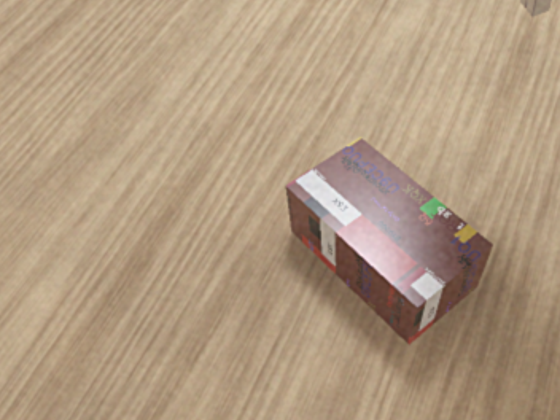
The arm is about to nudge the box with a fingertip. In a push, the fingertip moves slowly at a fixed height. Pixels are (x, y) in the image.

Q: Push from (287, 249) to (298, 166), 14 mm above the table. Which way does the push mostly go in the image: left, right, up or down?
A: up

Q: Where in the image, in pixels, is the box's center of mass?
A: (383, 237)

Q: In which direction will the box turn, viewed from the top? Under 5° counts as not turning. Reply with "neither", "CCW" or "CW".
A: CW
